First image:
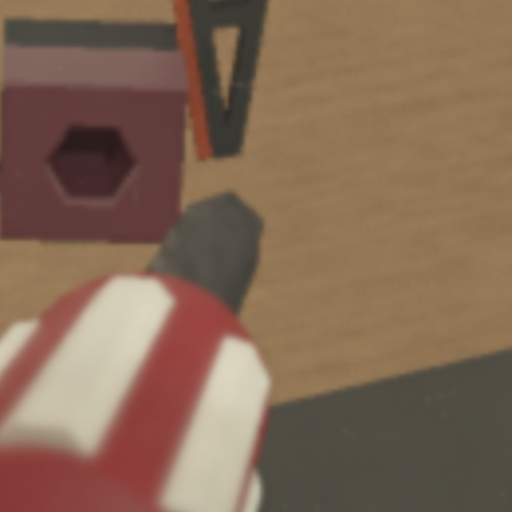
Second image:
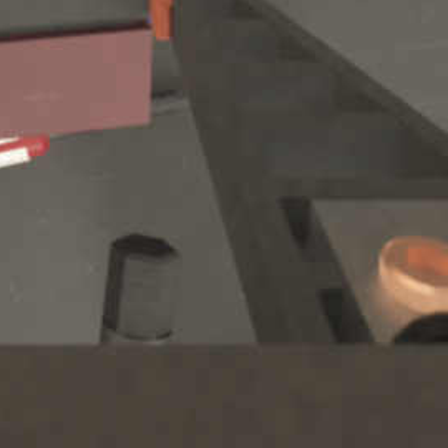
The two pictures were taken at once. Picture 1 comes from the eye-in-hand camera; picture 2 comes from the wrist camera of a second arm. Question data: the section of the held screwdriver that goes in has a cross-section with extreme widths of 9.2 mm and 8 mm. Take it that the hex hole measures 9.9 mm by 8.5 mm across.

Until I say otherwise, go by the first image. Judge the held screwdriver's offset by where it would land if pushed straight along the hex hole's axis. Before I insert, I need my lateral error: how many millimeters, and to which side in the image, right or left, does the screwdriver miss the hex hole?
13.0 mm, right

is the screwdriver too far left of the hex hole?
no

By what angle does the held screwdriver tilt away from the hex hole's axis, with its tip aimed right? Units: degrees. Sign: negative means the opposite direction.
7.6

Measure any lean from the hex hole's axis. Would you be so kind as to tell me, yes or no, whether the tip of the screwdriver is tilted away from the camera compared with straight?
Yes

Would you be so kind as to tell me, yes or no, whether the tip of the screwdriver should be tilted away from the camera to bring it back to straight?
No

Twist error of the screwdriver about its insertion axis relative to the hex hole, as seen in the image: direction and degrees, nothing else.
counterclockwise 22.3°
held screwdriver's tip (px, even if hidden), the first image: (222, 232)
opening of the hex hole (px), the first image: (91, 165)
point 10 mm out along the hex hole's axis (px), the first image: (93, 201)
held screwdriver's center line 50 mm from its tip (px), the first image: (169, 338)
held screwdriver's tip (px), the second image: (146, 245)
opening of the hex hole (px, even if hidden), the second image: (45, 95)
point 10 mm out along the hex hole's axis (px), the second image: (45, 167)
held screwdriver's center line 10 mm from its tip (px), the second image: (137, 322)
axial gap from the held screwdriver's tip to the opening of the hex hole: 21.9 mm
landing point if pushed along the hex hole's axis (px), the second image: (150, 92)
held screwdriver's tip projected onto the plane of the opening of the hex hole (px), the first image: (207, 152)

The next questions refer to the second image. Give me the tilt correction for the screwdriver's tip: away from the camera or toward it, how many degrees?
Toward the camera, 15.8°

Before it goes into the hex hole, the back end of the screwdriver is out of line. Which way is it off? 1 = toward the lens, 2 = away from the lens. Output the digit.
1

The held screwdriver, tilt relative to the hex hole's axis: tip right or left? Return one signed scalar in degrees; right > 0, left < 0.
6.1
